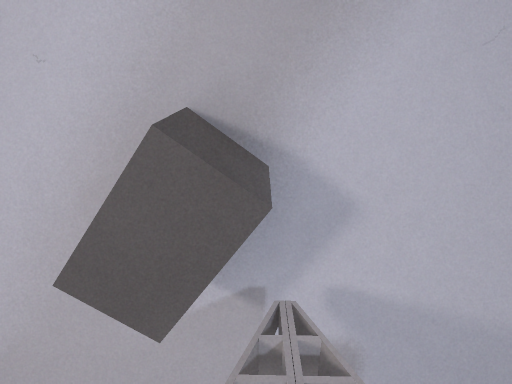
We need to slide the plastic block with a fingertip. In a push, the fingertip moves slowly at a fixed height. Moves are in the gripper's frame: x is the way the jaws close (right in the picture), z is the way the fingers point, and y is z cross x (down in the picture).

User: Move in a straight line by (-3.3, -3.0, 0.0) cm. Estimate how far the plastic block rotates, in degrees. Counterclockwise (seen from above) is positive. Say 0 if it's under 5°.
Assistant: 0

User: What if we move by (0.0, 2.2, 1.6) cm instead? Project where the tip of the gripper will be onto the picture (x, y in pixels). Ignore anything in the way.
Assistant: (279, 326)

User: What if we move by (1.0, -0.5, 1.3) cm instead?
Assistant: (307, 280)

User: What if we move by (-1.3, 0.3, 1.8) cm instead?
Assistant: (250, 287)

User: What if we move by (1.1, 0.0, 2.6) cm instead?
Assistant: (306, 271)

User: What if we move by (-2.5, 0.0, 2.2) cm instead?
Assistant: (223, 275)
